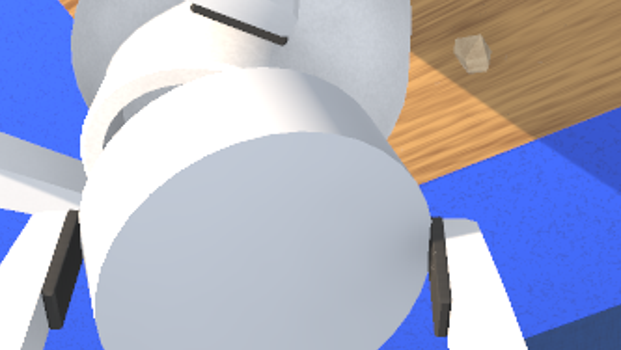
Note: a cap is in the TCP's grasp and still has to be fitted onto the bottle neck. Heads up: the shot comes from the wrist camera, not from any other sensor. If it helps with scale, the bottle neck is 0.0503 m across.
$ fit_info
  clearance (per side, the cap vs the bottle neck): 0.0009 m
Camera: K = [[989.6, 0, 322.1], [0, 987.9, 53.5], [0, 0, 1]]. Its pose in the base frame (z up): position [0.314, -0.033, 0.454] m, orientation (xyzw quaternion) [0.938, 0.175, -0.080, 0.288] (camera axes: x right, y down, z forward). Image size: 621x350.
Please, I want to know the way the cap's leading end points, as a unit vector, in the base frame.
[-0.50, -0.21, -0.84]

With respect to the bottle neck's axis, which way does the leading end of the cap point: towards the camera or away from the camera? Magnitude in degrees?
Away, 13 degrees

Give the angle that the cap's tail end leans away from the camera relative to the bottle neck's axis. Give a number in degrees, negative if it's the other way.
-13

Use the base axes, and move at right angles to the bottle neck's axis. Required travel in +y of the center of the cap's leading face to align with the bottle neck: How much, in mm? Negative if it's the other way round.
-5.2

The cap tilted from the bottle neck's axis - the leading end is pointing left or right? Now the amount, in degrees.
Left, 22 degrees

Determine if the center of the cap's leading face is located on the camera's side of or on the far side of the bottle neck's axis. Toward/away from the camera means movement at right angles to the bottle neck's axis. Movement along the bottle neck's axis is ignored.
Camera's side

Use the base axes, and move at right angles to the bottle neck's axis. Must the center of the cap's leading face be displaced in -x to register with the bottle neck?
Yes

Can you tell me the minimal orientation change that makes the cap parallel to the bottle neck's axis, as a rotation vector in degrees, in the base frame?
[12, -22, -2]

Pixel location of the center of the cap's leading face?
(239, 205)

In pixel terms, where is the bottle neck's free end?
(208, 170)

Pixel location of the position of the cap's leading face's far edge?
(217, 327)

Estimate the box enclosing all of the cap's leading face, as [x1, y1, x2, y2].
[79, 66, 386, 328]

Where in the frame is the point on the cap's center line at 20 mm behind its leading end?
(270, 277)

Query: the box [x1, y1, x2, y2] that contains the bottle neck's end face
[85, 68, 333, 259]

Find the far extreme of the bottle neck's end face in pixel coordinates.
(186, 254)

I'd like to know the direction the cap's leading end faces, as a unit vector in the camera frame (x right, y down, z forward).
[-0.32, -0.45, 0.83]

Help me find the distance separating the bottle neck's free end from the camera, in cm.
19.2 cm

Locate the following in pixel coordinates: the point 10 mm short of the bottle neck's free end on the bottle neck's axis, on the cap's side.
(197, 206)

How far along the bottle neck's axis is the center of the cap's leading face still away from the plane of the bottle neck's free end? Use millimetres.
12.0 mm

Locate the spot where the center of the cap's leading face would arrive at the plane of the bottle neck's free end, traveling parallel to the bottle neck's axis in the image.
(250, 162)

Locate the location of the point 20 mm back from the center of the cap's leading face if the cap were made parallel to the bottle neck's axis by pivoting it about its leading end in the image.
(218, 290)

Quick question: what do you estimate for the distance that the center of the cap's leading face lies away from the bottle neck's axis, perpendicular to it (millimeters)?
8.9 mm
